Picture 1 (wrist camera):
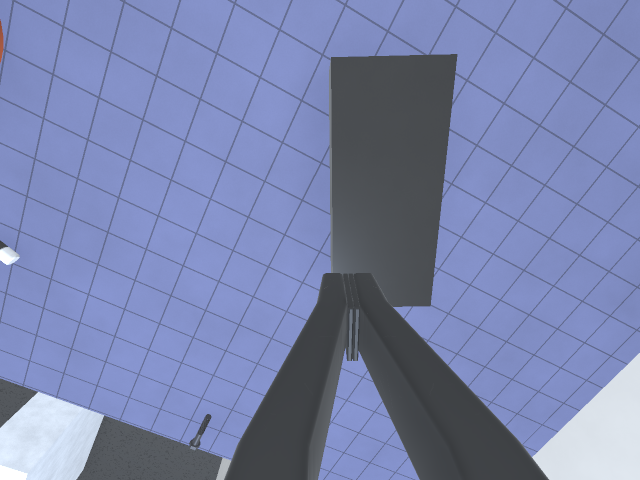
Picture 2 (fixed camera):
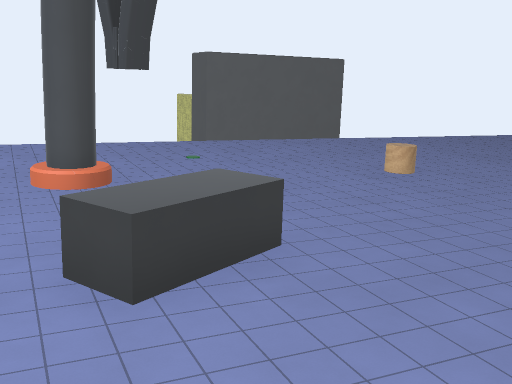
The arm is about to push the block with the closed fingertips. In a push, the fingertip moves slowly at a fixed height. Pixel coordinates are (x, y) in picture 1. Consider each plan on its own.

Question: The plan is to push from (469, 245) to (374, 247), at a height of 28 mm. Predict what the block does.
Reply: It slides, and turns clockwise by about 30° (seen from above).

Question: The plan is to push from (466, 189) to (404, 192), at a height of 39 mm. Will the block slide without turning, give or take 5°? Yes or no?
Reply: Yes

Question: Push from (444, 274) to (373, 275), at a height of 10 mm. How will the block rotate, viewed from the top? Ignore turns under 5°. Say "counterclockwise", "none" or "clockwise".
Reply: clockwise

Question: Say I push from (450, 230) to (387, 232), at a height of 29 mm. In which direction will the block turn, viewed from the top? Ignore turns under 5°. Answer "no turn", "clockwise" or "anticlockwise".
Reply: clockwise

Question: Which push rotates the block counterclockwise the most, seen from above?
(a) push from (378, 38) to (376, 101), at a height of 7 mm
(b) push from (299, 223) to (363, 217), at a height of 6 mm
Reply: (b)
